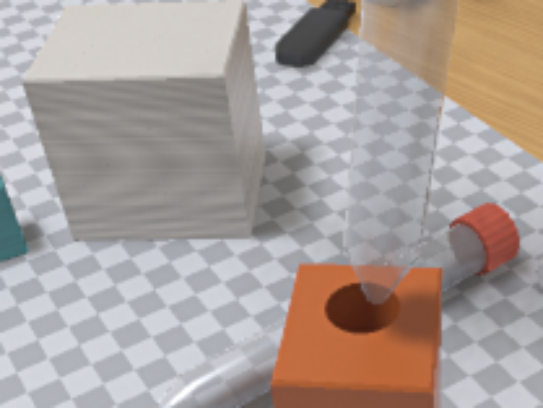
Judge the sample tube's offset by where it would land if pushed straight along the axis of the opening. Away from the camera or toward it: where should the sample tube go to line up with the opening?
Away from it

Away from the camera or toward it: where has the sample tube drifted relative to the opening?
Toward it

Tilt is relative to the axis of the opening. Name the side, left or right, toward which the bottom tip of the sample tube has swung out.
left

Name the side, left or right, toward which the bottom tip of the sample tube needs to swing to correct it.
right

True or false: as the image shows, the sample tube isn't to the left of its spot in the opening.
True
